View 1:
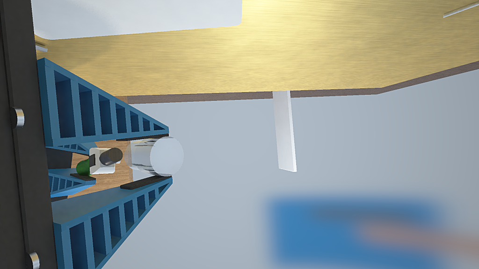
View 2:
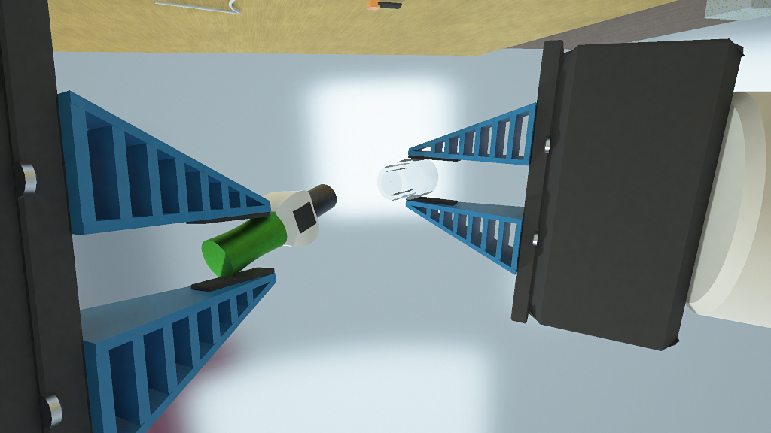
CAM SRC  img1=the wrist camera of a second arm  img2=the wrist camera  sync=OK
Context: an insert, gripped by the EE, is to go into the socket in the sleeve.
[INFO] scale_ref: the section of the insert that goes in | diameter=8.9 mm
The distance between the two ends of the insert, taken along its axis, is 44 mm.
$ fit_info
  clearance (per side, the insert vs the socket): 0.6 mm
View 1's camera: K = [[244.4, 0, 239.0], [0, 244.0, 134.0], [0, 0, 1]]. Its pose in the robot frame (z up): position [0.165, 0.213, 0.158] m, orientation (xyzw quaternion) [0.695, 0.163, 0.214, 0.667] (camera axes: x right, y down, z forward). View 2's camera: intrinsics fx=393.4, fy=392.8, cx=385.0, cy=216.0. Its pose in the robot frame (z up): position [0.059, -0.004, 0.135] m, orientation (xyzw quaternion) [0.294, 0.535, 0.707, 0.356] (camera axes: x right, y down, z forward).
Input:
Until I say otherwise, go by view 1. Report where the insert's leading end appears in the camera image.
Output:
(115, 154)
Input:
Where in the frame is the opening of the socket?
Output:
(138, 155)
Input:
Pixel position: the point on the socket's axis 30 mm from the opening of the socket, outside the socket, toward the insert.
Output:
(110, 154)
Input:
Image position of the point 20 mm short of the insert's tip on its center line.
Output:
(100, 161)
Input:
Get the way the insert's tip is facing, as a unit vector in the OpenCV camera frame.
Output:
[0.77, -0.27, -0.58]
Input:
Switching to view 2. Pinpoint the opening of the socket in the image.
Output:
(391, 183)
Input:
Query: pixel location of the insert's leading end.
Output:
(326, 196)
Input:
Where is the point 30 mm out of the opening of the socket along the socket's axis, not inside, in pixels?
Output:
(341, 194)
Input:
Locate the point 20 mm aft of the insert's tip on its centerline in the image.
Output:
(283, 221)
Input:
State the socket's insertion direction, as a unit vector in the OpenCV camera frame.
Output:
[0.57, -0.19, 0.80]
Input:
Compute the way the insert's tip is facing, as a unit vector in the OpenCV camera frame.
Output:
[0.52, -0.41, 0.75]
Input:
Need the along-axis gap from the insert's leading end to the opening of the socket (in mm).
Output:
32.6 mm
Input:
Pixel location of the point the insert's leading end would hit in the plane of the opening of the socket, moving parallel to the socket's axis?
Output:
(382, 183)
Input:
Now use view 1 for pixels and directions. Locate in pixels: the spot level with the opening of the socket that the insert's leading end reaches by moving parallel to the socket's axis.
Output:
(146, 155)
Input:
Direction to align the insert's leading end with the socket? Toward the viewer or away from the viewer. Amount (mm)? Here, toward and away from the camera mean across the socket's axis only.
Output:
toward, 4.3 mm
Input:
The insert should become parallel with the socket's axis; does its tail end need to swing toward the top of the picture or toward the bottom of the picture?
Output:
up
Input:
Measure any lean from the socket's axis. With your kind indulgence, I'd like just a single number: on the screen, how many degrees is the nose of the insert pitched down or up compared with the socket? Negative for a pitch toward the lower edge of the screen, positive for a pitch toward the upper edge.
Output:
+13.3°
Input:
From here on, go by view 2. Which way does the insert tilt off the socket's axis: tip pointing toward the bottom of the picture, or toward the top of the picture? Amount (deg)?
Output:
up, 13.2°
